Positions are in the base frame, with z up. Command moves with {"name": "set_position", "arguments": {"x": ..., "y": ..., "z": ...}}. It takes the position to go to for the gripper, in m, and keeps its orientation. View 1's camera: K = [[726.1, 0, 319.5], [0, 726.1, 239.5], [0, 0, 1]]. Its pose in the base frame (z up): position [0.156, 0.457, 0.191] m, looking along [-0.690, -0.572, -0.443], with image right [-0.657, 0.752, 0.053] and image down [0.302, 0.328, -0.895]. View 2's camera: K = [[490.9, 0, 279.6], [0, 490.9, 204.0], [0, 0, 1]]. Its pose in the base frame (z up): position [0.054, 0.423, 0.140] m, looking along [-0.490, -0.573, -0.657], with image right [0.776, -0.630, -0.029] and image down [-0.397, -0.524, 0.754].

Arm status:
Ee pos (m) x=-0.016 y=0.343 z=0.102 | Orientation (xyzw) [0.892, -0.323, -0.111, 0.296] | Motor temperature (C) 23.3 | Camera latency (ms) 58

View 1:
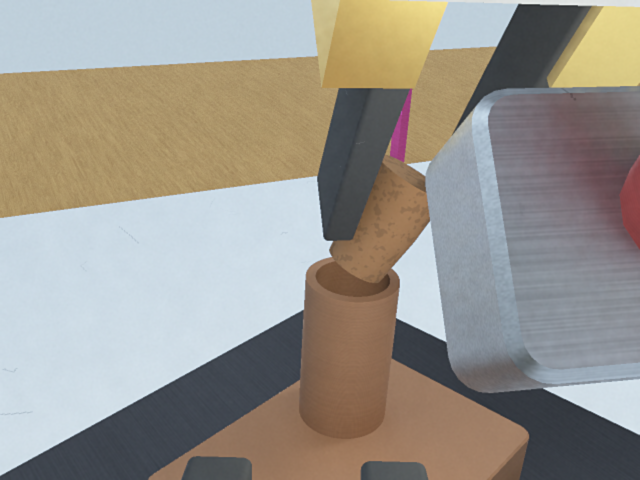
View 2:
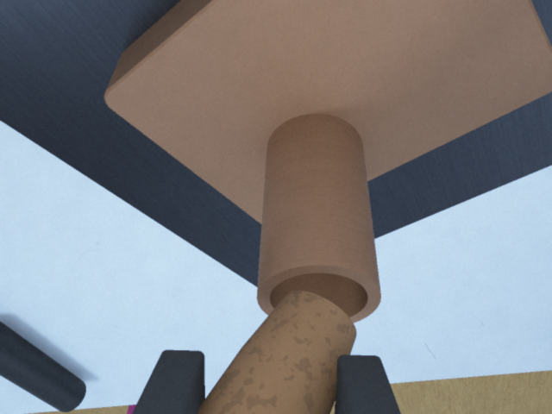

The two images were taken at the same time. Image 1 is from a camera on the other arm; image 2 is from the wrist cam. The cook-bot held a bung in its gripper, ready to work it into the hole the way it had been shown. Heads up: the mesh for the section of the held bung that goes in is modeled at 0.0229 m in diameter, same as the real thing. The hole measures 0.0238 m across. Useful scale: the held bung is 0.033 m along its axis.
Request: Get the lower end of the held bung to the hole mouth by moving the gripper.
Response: {"name": "set_position", "arguments": {"x": -0.017, "y": 0.342, "z": 0.097}}
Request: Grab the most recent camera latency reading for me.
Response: 58 ms
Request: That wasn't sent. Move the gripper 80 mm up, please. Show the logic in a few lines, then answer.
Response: Now at x=-0.016 y=0.343 z=0.102
Move by x=0.000 y=0.000 z=0.080
x: -0.016 + 0.000 = -0.016
y: 0.343 + 0.000 = 0.343
z: 0.102 + 0.080 = 0.182
Answer: {"name": "set_position", "arguments": {"x": -0.016, "y": 0.343, "z": 0.182}}
